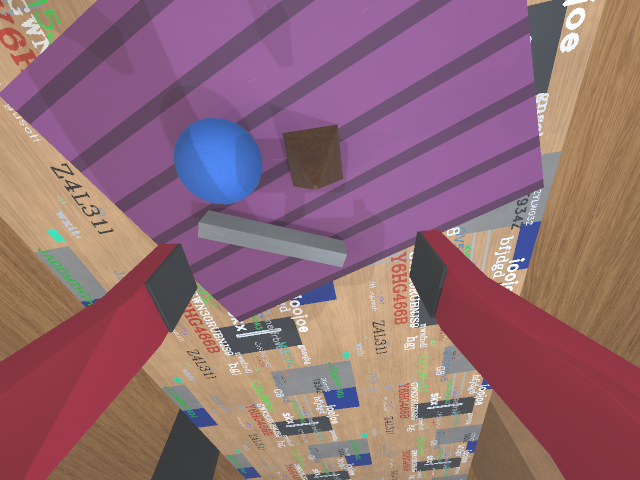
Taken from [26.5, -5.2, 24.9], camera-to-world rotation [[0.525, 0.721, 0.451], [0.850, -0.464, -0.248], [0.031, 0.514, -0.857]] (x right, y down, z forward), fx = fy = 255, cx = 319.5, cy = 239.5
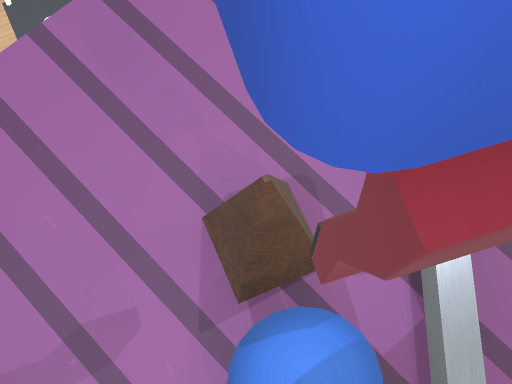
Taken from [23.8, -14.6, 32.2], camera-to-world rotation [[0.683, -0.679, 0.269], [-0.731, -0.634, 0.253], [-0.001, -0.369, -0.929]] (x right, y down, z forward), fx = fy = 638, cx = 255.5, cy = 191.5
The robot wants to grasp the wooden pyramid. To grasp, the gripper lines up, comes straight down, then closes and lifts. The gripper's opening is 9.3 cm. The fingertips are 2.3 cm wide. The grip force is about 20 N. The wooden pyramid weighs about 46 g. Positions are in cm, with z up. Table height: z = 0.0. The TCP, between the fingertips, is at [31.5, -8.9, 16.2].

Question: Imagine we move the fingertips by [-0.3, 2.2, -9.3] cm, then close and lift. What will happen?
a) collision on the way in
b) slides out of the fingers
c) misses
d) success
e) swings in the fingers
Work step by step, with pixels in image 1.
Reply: Open fingertips: [263, 170] and [395, 163]
Their height above the table: 6.9 cm
Way in: clear.
The fingers overlap it by 1.7 cm from their tips.
Width at the pads: 1.3 cm
Once gripped, the pads press on it about 15° from head-on.
Weight: about 46 g
Center of mass: [314, 163], 0.2 cm horizontally from the middle of where it's gripped
The pads can hold that.
Answer: d

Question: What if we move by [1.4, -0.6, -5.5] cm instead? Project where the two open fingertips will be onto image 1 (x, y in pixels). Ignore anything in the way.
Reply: [235, 234] and [381, 226]

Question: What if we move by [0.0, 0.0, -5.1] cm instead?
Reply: [225, 214] and [383, 206]

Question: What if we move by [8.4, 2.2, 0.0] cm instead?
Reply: [336, 352] and [506, 343]

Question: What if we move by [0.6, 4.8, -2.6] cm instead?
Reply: [297, 196] and [495, 186]

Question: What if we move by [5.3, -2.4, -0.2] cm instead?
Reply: [233, 349] and [404, 340]

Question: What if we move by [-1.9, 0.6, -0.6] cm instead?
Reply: [171, 219] and [404, 207]

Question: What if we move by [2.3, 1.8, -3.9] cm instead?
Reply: [270, 239] and [433, 230]
